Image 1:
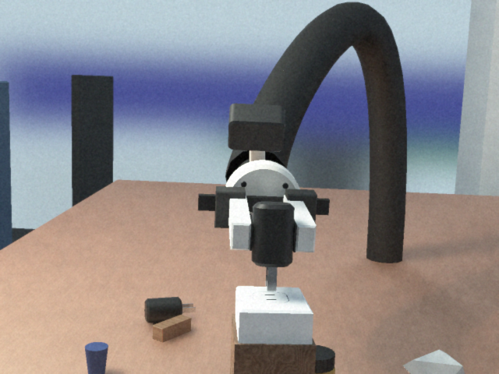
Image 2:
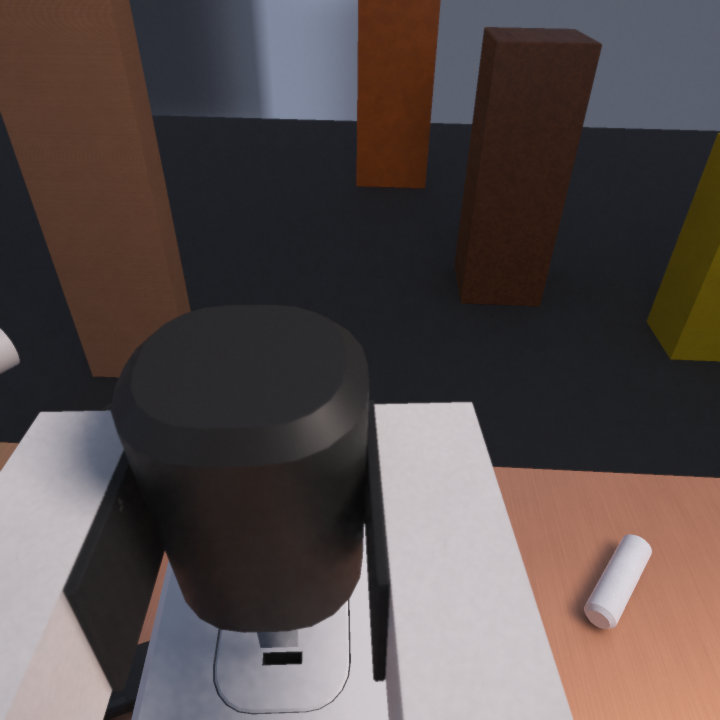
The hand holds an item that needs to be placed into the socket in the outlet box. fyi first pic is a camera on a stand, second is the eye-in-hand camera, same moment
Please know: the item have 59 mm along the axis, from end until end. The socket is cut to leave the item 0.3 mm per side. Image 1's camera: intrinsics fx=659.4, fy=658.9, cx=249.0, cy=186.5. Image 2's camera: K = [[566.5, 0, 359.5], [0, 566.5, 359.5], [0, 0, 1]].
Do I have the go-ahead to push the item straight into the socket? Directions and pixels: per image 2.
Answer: Yes. It's lined up and straight, so slide it straight in.
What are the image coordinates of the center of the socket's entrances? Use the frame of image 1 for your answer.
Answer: x=270, y=297
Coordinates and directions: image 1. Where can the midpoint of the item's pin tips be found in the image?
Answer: x=270, y=288
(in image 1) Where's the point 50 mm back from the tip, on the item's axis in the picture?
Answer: x=273, y=215
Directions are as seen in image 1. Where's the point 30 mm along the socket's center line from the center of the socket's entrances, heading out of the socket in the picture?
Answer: x=272, y=253
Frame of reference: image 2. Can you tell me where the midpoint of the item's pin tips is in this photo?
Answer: x=282, y=606
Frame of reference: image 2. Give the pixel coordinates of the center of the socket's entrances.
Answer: x=284, y=622
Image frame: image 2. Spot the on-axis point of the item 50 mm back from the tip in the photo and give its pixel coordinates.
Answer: x=250, y=413
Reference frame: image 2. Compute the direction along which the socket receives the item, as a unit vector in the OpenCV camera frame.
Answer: [-0.01, 0.75, 0.66]
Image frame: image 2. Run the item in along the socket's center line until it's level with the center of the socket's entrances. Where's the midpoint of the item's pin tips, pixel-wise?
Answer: x=284, y=621
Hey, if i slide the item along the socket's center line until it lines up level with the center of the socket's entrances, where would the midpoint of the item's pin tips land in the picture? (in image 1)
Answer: x=270, y=297
